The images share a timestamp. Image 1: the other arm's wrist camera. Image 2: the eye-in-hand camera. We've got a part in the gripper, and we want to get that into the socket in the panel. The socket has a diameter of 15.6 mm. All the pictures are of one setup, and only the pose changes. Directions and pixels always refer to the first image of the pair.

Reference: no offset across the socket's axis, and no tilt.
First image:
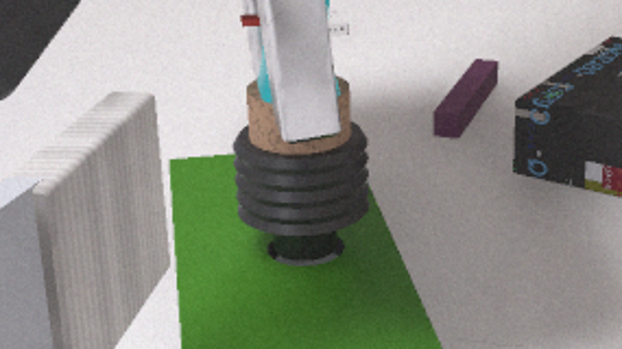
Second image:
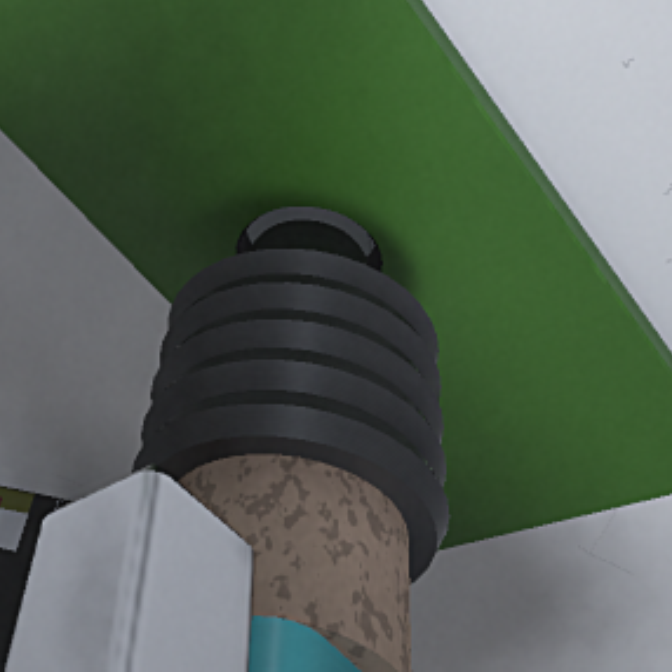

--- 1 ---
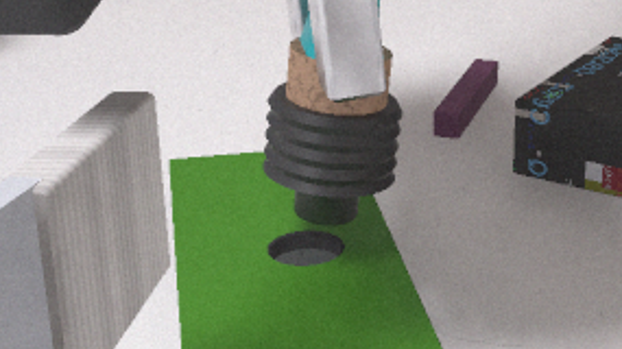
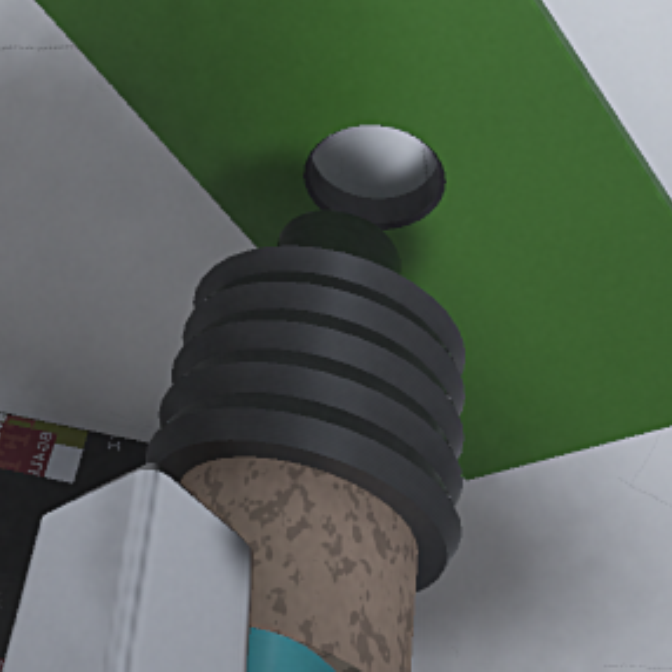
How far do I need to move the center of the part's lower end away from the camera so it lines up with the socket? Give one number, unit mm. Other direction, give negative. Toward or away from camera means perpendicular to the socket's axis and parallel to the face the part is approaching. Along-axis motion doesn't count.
-0.7
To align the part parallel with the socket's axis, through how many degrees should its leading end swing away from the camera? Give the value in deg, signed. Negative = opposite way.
1
